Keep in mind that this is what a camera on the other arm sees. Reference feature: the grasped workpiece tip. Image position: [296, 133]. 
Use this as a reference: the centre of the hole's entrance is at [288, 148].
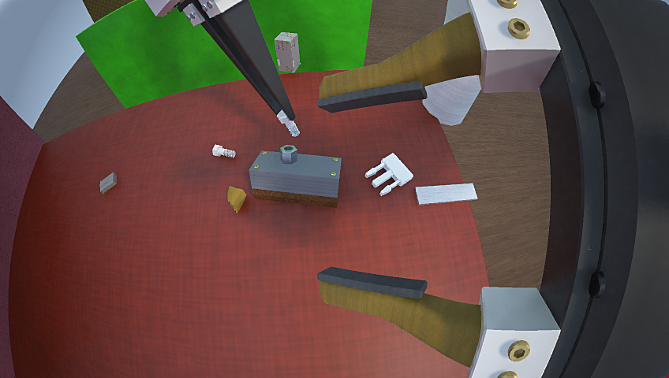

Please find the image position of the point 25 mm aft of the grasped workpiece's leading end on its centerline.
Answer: [284, 114]
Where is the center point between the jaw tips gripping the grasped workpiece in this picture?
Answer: [287, 117]
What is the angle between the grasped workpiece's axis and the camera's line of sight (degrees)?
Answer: 53°
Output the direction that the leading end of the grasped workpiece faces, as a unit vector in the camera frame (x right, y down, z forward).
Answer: [0.31, 0.52, 0.80]
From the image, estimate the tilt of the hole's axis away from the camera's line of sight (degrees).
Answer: 62°
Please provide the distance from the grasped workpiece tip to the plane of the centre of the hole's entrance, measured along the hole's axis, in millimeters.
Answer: 12.6 mm
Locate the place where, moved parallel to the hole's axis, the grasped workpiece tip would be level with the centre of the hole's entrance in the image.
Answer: [296, 145]
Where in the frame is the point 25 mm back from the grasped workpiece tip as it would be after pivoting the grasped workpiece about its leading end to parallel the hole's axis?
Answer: [296, 108]
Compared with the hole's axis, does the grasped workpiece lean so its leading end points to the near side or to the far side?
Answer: far side
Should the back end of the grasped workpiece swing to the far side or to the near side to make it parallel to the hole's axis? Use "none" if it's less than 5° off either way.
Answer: far side
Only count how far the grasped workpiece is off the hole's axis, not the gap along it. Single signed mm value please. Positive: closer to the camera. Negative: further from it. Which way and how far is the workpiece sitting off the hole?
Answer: -5.5
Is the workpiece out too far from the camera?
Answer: Yes
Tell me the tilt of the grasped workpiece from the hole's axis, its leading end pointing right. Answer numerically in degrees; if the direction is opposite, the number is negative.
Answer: 24
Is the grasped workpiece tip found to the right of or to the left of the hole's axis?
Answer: right
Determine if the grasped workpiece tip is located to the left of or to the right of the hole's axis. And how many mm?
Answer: right, 7.4 mm
